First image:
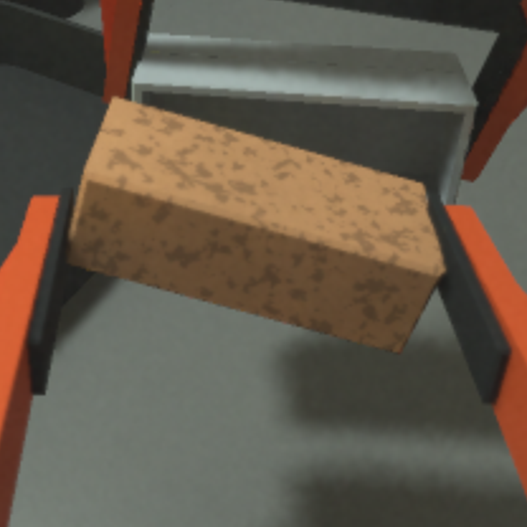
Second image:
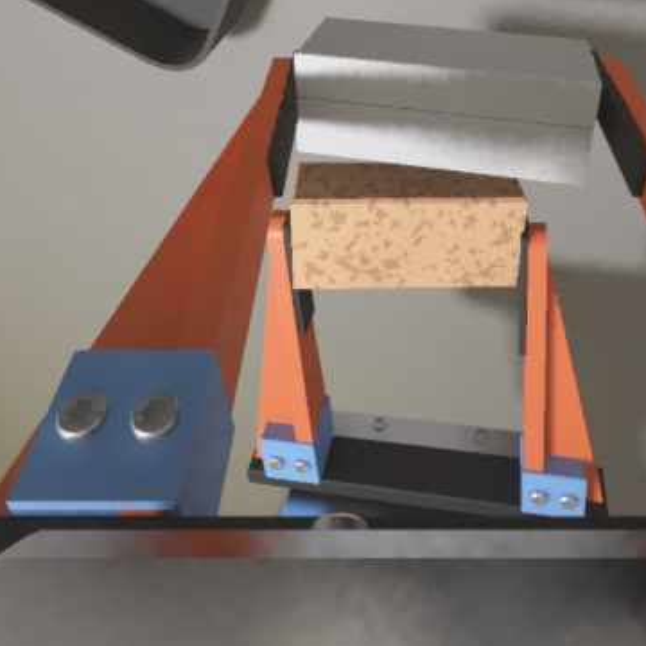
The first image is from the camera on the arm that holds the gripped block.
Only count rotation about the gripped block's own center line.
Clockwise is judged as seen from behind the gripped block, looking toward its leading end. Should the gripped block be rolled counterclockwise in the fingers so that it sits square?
yes
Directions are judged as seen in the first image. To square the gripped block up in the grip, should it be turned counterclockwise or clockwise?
counterclockwise
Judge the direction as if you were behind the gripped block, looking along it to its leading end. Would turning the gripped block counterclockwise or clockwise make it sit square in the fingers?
counterclockwise
